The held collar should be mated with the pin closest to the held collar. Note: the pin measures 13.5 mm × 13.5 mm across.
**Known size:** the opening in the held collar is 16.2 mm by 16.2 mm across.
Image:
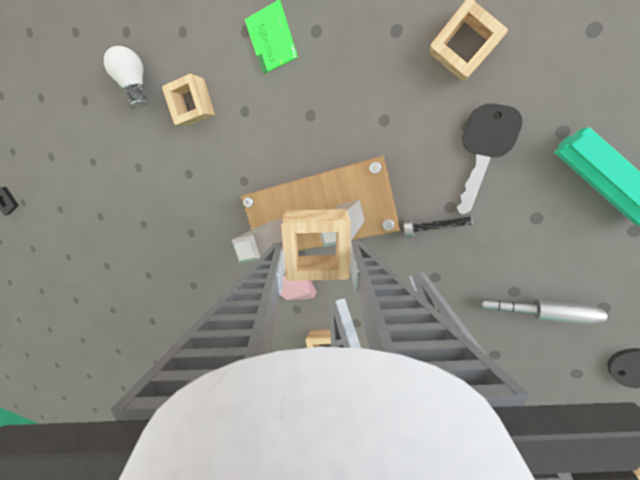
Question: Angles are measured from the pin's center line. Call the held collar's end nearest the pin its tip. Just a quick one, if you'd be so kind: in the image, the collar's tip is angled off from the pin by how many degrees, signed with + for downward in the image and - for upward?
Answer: -10°

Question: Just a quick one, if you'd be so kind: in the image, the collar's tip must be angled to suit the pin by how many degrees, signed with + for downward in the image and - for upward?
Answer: +10°

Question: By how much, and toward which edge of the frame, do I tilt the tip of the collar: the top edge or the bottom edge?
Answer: 10° toward the bottom edge

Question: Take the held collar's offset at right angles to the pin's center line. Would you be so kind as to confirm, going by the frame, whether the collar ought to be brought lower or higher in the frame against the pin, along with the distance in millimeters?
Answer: Lower, 1.9 mm

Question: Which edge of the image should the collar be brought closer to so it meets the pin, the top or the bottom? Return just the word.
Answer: bottom

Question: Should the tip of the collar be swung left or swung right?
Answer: It should be swung right.

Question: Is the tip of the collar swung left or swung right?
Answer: It's swung left.

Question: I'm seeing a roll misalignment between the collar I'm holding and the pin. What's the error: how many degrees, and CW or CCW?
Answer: 16° CW

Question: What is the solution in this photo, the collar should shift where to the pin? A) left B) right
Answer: B

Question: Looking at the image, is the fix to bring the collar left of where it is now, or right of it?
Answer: The fix is to bring it right.
